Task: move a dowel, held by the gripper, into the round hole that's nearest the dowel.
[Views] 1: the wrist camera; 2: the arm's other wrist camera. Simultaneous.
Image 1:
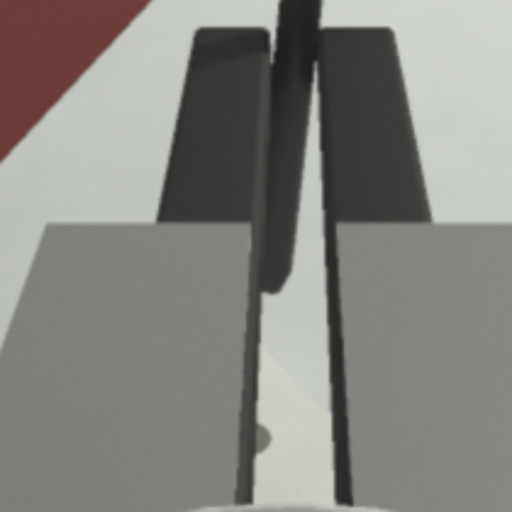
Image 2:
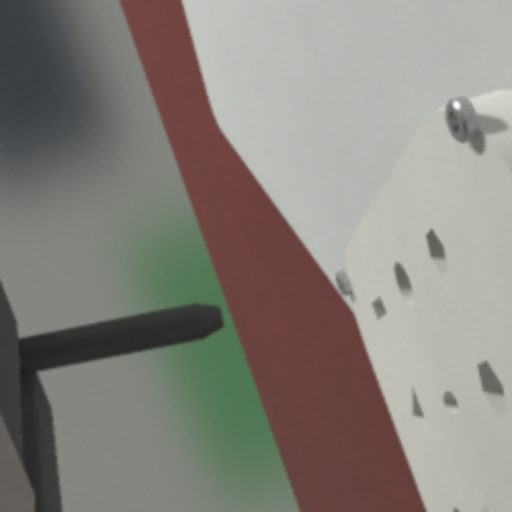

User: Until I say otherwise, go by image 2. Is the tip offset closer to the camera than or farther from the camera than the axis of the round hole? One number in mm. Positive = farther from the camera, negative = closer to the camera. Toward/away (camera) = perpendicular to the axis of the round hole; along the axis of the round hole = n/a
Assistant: 0
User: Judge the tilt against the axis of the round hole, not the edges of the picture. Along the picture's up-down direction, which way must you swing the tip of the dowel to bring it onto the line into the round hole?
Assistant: Upward
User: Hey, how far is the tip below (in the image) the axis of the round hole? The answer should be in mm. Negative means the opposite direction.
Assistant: -3
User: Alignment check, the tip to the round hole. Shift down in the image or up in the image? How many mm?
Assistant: 3 mm down
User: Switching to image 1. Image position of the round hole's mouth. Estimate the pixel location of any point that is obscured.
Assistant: [249, 438]
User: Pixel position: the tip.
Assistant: [270, 287]
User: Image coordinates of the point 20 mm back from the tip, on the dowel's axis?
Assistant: [282, 177]
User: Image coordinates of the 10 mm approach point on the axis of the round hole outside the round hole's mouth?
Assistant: [249, 391]
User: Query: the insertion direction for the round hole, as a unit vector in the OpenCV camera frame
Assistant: [-0.02, 0.94, 0.35]
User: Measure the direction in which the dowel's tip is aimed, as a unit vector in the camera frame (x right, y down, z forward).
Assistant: [-0.09, 0.95, 0.30]
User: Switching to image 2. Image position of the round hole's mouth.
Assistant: [404, 283]
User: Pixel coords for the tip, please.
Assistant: [221, 316]
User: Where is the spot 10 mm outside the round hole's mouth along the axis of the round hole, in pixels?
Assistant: [343, 301]
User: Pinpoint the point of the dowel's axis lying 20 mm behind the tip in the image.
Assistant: [107, 339]
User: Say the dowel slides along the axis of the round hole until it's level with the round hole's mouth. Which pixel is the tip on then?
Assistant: [398, 265]
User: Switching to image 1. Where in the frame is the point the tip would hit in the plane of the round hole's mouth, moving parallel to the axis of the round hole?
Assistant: [267, 433]
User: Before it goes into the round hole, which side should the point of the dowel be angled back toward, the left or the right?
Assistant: It should be angled back toward the right.
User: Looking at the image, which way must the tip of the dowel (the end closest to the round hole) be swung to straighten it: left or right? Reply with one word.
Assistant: right
